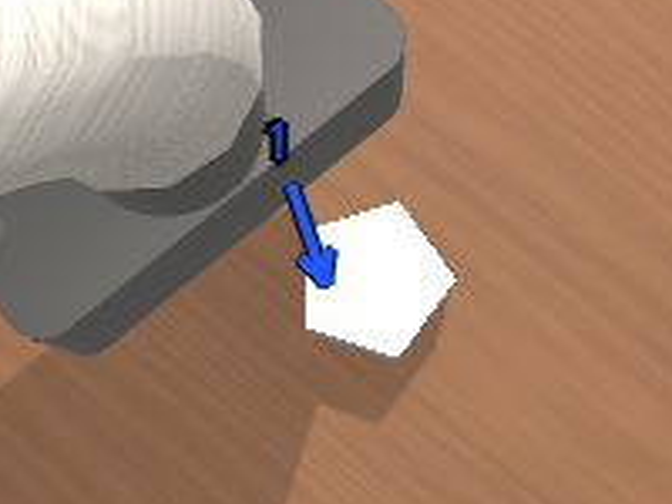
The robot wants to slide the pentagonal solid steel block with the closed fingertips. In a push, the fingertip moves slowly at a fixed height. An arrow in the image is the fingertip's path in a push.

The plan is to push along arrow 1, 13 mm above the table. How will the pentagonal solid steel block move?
It slides, and turns counterclockwise by about 30° (seen from above).
